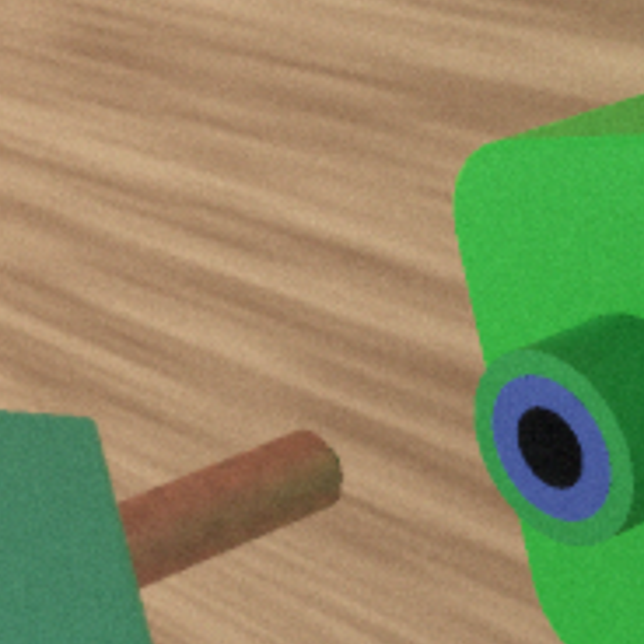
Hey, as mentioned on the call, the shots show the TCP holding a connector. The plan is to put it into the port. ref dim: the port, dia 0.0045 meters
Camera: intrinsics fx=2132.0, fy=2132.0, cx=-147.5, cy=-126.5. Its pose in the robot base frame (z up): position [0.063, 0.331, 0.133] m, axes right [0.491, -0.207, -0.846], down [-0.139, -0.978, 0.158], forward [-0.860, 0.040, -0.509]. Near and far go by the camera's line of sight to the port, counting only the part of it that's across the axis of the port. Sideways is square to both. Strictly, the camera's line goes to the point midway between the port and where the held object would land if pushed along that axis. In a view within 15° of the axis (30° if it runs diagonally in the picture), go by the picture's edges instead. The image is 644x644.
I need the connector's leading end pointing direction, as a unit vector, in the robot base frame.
[0.03, 0.02, -1.00]
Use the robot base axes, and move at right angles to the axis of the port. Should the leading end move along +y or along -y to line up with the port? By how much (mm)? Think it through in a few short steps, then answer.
Move down in the image ≈ 3.6 mm, along [0.35, -0.94, 0.00]
Move farther from the camera ≈ 0.9 mm, along [-0.94, -0.35, 0.00]
y: 3.6 × -0.94 + 0.9 × -0.35 = -3.7 mm
So: 3.7 mm -y
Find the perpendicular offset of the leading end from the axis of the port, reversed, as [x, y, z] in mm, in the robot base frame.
[0.4, -3.7, 0.0]
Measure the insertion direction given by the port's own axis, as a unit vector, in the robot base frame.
[0.00, 0.00, -1.00]
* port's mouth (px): [550, 447]
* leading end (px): [322, 464]
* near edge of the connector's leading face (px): [337, 457]
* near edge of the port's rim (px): [577, 436]
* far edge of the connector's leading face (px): [308, 471]
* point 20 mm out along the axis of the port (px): [273, 567]
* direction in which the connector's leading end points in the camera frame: [0.85, -0.18, 0.49]
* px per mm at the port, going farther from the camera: 12.9
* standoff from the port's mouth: 15.2 mm
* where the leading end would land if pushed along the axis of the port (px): [529, 380]
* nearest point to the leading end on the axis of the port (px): [344, 537]
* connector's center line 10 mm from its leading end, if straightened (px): [170, 526]
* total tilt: 2°
